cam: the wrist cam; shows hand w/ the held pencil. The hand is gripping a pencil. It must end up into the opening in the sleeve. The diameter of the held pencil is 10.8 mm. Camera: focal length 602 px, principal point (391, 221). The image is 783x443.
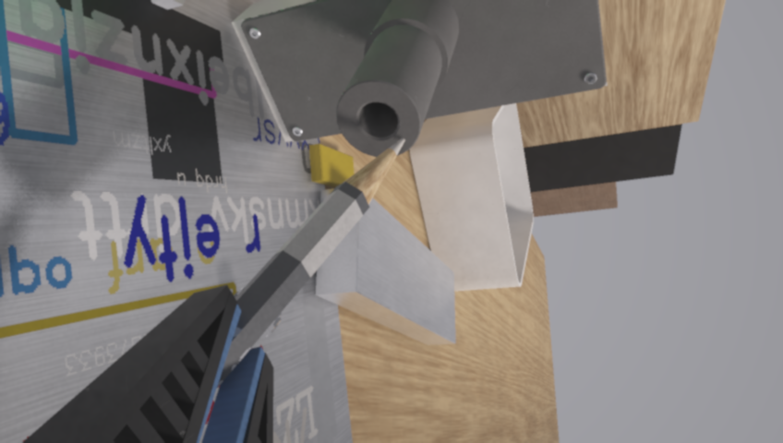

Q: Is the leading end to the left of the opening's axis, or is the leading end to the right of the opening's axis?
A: Right
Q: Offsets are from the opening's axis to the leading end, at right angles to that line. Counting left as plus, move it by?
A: 9 mm
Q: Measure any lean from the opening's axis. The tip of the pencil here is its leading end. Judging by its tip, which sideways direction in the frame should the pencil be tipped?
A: Left
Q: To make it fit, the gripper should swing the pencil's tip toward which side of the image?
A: Left
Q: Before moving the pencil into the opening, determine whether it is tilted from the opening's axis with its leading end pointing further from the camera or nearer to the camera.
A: Nearer
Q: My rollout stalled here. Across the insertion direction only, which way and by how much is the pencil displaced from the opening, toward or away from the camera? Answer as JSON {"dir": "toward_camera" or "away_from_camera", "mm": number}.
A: {"dir": "away_from_camera", "mm": 2}
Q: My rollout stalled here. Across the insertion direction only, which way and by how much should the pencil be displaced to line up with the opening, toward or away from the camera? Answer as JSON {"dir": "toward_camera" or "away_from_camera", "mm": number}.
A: {"dir": "toward_camera", "mm": 2}
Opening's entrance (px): (377, 121)
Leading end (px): (403, 139)
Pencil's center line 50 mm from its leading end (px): (294, 263)
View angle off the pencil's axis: 52.0 deg
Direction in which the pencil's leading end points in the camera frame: [0.53, -0.67, 0.52]
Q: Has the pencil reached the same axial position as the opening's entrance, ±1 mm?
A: Yes
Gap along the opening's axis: 0 mm
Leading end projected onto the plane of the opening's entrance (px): (403, 138)
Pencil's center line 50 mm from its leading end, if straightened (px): (360, 254)
